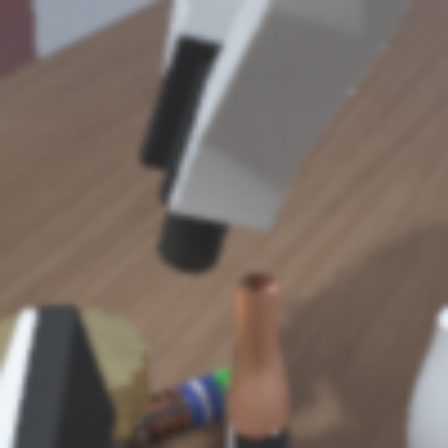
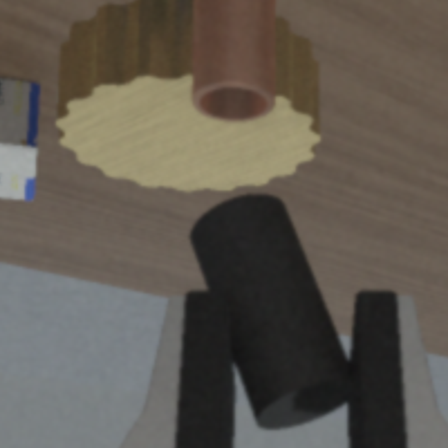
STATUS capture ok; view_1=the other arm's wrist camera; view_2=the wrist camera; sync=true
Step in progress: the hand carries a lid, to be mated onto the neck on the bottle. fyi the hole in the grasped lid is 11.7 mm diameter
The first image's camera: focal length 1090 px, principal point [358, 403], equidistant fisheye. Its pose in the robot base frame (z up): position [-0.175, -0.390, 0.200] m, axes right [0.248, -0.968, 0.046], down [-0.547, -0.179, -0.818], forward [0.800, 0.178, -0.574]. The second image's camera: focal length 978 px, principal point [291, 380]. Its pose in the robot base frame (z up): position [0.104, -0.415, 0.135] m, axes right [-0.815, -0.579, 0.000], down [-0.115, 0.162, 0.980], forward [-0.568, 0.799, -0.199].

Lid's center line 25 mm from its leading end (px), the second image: [296, 374]
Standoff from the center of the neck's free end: 10 mm
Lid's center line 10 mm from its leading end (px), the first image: [196, 221]
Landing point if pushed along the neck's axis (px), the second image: [238, 157]
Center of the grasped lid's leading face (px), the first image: [187, 252]
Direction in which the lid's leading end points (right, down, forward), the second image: [-0.34, -0.88, 0.34]
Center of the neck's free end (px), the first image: [256, 281]
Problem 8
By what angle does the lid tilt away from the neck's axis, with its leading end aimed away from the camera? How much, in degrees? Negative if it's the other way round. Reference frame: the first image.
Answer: 17
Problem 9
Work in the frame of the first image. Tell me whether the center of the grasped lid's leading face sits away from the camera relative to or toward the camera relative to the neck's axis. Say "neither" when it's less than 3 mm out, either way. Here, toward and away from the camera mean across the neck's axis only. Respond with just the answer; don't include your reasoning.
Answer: Toward
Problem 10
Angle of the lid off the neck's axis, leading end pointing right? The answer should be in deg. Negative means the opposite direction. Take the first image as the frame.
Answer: -14
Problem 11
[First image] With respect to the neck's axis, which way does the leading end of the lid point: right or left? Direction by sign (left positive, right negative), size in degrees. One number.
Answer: 14
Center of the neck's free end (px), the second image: [233, 104]
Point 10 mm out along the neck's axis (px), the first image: [256, 244]
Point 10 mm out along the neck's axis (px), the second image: [232, 176]
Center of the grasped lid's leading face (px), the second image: [237, 223]
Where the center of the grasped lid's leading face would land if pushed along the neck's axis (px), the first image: [189, 290]
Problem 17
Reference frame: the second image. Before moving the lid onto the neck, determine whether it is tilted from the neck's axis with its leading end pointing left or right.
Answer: Left
